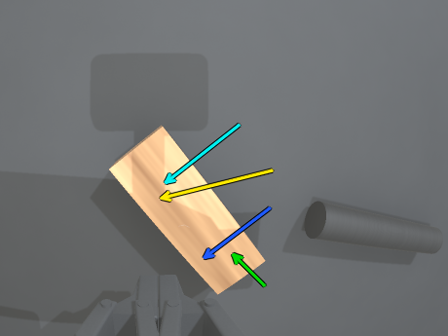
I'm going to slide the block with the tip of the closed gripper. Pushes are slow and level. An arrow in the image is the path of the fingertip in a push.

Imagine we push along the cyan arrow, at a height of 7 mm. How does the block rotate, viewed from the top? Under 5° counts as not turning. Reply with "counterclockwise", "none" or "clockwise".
counterclockwise
